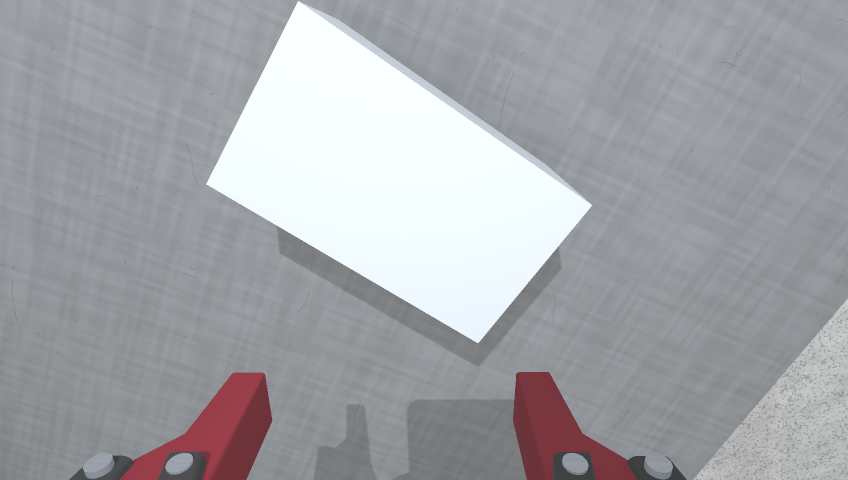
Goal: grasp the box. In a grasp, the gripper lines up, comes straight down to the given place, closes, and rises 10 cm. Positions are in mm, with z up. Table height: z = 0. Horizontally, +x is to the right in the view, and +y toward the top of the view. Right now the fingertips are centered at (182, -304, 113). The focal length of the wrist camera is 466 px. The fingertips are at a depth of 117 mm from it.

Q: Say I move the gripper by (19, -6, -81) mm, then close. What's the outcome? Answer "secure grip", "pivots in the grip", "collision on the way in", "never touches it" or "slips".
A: slips
